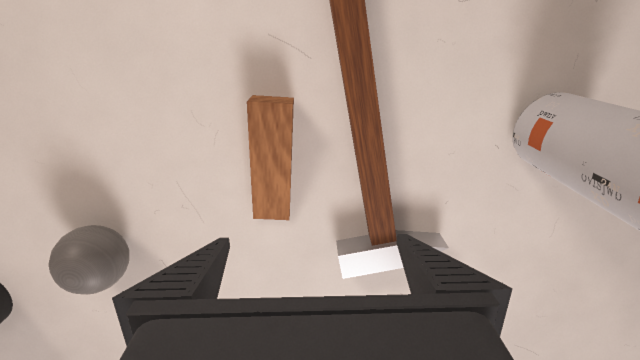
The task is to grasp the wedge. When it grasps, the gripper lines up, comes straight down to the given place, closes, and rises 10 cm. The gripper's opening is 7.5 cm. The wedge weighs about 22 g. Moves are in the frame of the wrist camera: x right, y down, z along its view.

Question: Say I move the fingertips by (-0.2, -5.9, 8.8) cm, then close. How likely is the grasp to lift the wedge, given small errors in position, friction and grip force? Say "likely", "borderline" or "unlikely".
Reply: unlikely

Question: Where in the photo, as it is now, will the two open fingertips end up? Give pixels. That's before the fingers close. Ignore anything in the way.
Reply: (259, 134) and (366, 133)

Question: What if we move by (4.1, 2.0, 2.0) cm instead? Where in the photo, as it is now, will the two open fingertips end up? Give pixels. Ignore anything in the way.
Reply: (320, 275) and (468, 272)

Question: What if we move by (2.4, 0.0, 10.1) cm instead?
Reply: (297, 217) and (399, 215)
